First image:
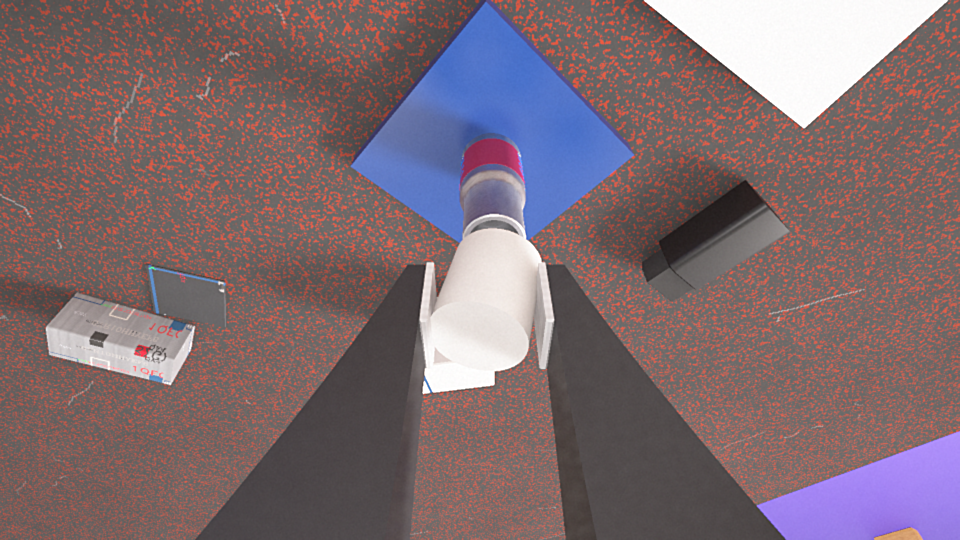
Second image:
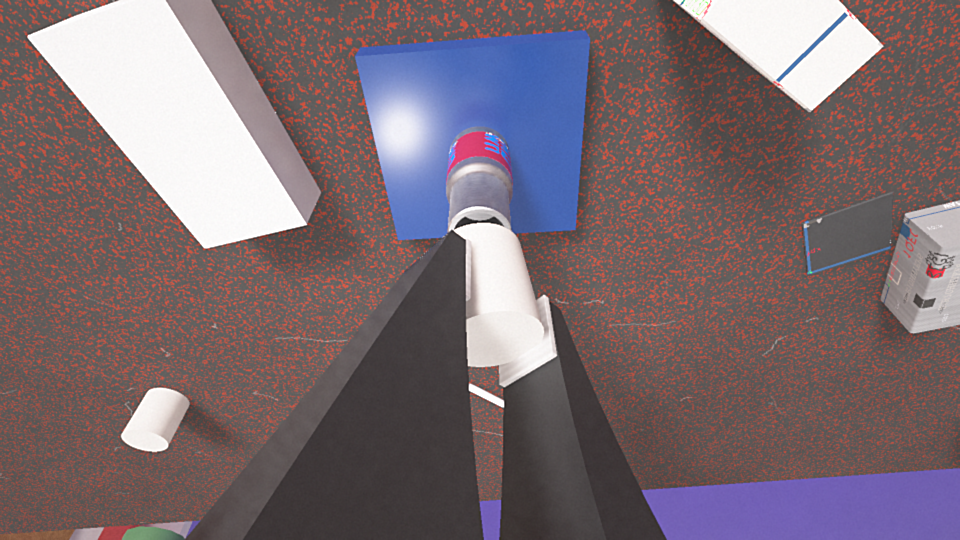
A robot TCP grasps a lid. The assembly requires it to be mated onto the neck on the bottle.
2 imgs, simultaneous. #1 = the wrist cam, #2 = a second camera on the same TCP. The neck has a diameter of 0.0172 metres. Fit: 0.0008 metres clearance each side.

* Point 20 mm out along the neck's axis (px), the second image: [479, 285]
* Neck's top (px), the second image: [479, 234]
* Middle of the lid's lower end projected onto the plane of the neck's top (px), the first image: [497, 241]
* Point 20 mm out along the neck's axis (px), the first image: [495, 292]
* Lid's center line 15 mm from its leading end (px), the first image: [486, 304]
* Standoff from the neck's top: 0.92 cm
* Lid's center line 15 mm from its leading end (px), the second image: [486, 301]
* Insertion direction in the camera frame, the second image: [0.00, -0.66, 0.75]
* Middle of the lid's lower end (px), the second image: [476, 254]
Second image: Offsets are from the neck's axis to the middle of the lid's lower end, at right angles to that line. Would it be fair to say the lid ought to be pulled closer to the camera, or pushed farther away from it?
pushed
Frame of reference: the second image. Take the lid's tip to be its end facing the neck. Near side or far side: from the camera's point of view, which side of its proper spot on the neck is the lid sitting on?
Near side
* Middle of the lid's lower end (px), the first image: [498, 263]
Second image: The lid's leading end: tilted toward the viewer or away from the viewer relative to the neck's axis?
Toward
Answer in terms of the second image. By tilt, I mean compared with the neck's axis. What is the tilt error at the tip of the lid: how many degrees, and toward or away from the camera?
8° toward the camera
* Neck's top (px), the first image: [494, 241]
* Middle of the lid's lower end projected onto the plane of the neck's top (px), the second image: [477, 232]
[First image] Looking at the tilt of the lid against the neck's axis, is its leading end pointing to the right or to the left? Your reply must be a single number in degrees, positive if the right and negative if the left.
+12
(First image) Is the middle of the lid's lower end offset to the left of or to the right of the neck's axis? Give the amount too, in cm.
0.09 cm right
